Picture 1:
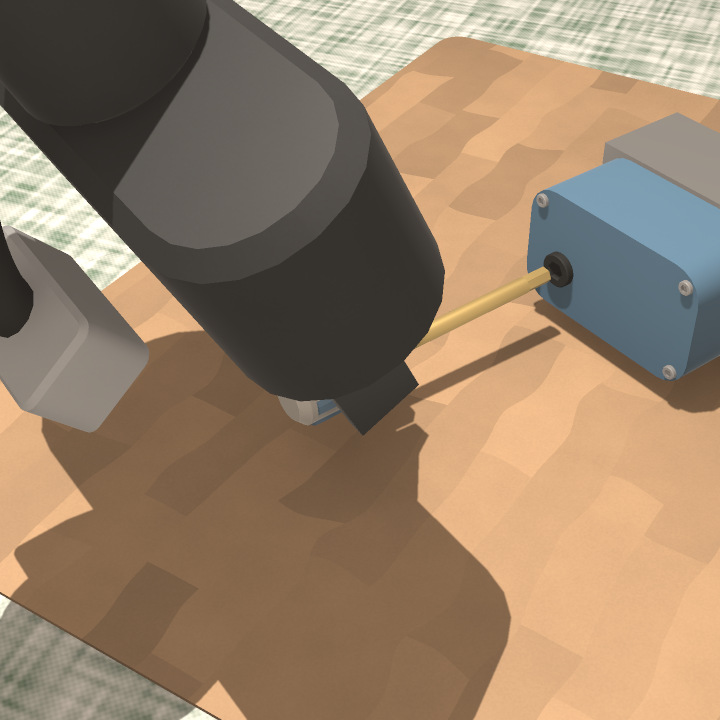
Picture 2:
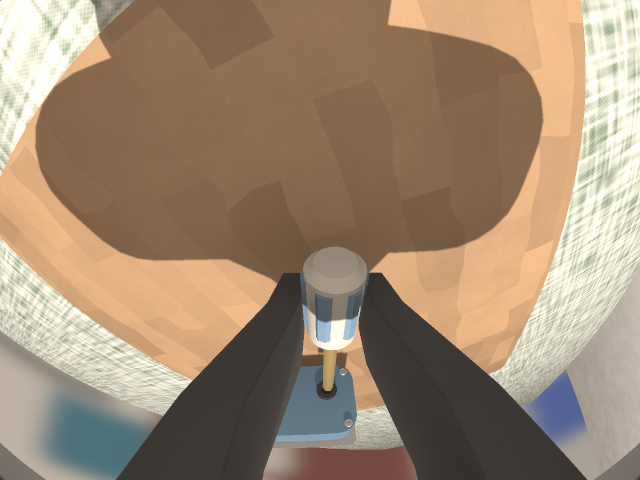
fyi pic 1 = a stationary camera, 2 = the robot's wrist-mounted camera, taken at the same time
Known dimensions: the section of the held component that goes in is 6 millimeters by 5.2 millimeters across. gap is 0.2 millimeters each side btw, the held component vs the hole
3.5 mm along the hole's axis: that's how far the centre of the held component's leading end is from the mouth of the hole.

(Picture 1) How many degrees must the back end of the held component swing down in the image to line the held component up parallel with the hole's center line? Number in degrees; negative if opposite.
-1
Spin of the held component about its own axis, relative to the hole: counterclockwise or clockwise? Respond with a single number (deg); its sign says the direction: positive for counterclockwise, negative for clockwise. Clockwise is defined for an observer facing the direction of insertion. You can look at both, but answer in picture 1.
-3
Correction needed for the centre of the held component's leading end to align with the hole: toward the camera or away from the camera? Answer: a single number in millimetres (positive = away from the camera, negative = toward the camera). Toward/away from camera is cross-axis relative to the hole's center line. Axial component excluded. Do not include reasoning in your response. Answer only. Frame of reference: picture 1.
-0.6
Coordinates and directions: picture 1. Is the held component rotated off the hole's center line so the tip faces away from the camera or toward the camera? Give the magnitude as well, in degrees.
Toward, 3°
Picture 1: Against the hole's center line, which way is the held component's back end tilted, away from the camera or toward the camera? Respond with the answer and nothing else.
Away
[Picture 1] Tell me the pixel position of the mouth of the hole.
(555, 271)
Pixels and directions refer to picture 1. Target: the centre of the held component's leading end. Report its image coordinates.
(546, 274)
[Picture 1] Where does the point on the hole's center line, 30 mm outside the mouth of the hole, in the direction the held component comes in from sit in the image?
(489, 302)
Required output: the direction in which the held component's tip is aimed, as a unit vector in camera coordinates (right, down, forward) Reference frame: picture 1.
[0.82, -0.40, 0.41]
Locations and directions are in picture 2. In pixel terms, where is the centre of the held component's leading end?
(327, 387)
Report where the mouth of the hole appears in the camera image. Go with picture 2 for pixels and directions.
(326, 389)
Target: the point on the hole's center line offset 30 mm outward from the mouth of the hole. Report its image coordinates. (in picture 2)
(326, 372)
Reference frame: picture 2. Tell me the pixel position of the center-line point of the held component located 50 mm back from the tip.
(330, 349)
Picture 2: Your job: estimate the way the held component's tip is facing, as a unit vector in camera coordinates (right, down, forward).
[0.00, 0.76, 0.65]
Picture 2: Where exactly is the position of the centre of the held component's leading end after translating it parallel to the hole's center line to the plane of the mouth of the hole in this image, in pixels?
(327, 388)
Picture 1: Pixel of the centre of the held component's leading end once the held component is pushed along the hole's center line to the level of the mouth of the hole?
(553, 270)
